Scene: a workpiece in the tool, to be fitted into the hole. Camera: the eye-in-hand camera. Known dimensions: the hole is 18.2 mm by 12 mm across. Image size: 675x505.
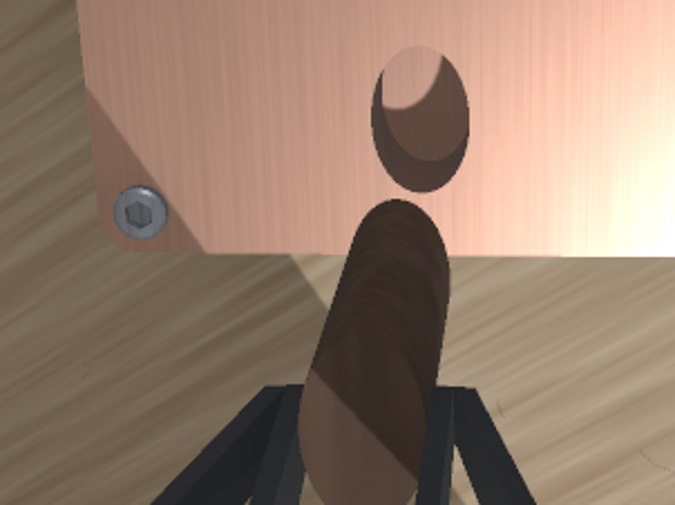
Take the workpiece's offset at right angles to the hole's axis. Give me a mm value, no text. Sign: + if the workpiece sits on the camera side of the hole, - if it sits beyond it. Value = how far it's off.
-2

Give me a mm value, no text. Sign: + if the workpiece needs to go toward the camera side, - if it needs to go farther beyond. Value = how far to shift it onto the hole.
2

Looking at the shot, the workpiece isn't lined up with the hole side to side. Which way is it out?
Right

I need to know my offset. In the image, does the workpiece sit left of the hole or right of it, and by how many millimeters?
Right of it, 2 mm

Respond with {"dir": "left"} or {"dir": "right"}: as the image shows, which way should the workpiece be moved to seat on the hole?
{"dir": "left"}
